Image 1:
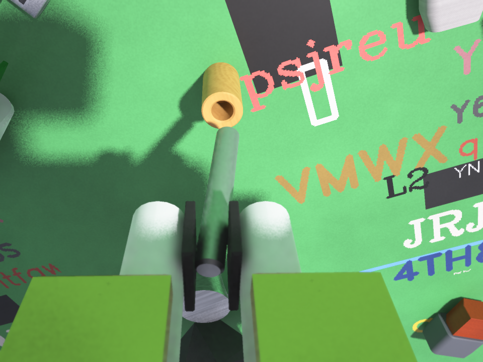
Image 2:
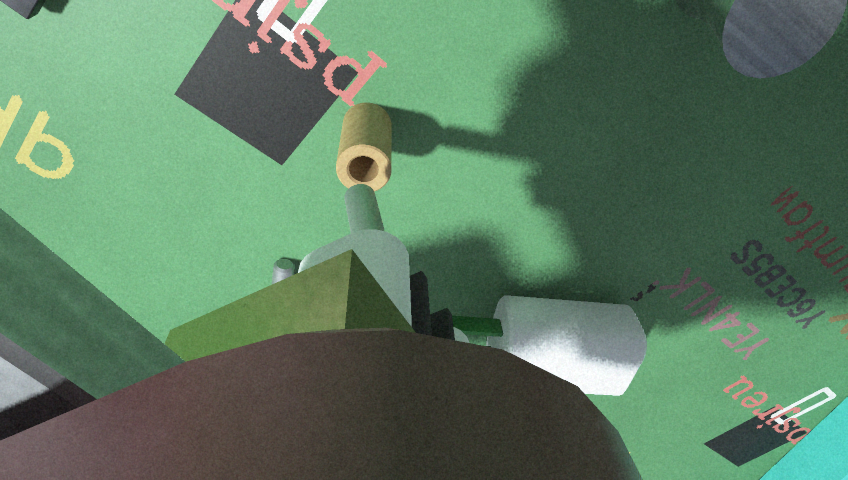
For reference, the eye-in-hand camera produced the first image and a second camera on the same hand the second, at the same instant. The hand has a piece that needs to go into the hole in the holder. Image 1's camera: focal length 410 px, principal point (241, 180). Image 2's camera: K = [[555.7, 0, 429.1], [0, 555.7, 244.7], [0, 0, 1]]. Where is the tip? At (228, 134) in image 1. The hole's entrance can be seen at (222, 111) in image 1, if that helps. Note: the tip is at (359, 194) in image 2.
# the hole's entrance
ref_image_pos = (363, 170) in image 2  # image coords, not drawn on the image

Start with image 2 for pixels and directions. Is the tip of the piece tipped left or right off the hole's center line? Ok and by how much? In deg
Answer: 9.9° left
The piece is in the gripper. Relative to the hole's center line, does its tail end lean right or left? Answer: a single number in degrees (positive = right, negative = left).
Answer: +9.9
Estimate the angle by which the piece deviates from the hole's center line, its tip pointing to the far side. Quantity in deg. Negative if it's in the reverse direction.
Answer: -1.1
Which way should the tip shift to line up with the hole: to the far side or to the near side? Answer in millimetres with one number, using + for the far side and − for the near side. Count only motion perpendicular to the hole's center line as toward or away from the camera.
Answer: +1.3
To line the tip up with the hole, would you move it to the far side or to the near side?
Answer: far side
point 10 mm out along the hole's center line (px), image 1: (223, 128)
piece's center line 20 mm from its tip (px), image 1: (220, 185)
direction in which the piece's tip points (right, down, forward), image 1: [0.07, -0.70, 0.71]
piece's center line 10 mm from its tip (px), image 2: (366, 224)
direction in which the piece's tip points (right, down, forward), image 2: [-0.22, -0.63, 0.75]
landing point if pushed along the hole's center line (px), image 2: (361, 165)
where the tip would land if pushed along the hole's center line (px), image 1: (226, 112)
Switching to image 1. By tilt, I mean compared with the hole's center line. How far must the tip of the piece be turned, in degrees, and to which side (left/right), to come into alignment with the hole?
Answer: 7.0 degrees, left
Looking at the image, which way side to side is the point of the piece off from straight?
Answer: Right
